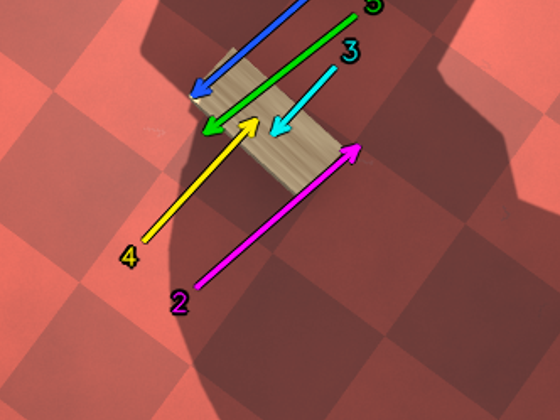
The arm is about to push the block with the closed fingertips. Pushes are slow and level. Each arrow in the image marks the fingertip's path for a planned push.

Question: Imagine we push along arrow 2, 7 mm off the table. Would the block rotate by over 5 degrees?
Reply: Yes.
